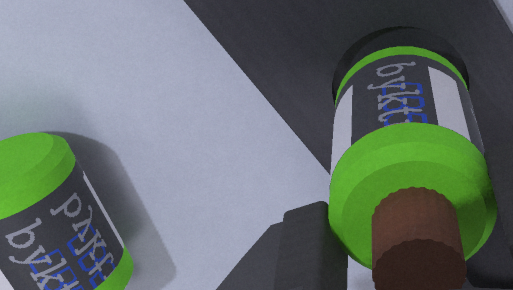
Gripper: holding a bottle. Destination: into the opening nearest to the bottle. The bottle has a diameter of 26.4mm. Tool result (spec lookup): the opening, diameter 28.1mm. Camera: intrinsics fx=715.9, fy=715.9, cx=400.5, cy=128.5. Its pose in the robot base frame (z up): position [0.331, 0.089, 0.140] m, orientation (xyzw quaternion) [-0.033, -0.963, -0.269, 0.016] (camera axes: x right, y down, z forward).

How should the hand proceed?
It's lined up and straight, so guide it straight in.
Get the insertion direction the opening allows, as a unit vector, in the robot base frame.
[0.00, 0.00, -1.00]
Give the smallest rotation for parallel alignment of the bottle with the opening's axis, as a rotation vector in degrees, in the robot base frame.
[0, 0, 0]
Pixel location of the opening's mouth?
(401, 90)
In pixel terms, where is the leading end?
(402, 103)
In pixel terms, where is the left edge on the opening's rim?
(332, 97)
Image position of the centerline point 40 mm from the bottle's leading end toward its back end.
(415, 230)
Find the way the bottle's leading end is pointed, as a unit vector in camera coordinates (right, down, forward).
[-0.05, -0.51, 0.86]
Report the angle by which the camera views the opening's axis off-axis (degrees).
28 deg
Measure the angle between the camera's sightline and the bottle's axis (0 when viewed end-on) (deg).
29 deg
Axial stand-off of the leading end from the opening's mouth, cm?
0.5 cm
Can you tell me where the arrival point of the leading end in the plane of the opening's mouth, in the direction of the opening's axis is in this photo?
(401, 91)
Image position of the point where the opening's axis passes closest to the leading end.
(402, 101)
